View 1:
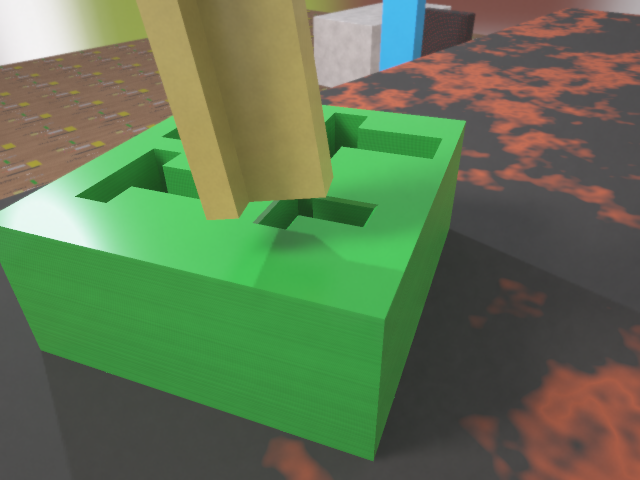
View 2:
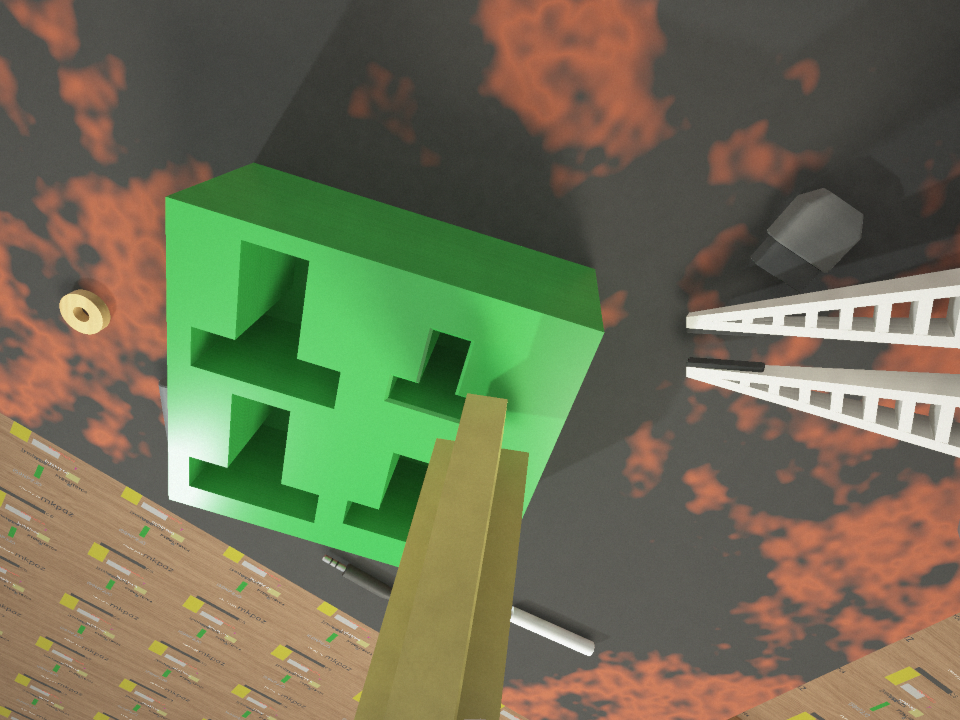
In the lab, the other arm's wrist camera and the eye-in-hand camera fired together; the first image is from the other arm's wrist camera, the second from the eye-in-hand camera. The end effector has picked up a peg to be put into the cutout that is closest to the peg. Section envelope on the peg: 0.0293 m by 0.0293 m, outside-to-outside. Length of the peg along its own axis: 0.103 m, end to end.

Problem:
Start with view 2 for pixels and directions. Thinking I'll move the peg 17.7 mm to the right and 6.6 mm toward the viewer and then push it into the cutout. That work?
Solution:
No. That move goes the wrong way. Tilt the peg's back end 9 degrees toward the viewer, pivoting on its leading end. Roll it 11 degrees clockwise, as seen from its back end. Move the peg 17.7 mm to the left and 6.6 mm toward the viewer. Then push it straight in.
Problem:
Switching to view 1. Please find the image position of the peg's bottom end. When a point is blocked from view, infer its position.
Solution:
(276, 190)
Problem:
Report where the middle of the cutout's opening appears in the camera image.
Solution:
(322, 206)
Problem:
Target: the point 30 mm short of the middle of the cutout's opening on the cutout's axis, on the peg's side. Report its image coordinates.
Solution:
(321, 111)
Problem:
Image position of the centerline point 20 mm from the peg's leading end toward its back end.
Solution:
(260, 117)
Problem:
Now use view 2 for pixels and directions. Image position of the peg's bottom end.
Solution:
(483, 431)
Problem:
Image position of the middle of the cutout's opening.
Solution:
(440, 376)
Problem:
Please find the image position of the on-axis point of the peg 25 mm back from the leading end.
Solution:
(470, 497)
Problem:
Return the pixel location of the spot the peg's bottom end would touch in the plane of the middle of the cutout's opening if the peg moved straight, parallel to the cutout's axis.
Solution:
(488, 407)
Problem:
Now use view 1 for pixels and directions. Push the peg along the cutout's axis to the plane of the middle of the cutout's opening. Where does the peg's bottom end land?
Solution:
(279, 232)
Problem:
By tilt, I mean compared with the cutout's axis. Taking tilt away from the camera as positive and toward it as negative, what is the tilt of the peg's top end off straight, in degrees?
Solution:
+3°
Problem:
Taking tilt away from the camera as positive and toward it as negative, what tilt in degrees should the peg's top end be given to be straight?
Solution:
-3°
